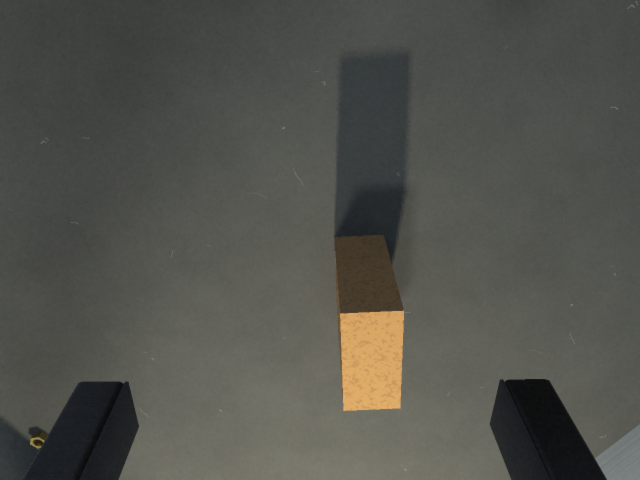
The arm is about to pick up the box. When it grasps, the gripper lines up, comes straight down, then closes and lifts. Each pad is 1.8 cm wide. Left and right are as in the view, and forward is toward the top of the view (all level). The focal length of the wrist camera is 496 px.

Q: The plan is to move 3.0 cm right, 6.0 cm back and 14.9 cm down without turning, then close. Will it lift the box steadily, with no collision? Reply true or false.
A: true

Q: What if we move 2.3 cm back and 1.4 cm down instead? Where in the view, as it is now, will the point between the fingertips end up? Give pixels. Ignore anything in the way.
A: (315, 422)

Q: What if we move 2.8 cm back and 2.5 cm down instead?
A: (315, 406)

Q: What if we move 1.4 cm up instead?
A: (315, 442)

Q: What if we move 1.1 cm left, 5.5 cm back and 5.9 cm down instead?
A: (289, 393)

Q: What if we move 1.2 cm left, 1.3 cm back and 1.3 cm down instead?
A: (278, 401)

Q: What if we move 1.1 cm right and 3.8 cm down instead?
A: (344, 324)

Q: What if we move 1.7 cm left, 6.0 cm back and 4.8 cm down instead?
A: (277, 419)
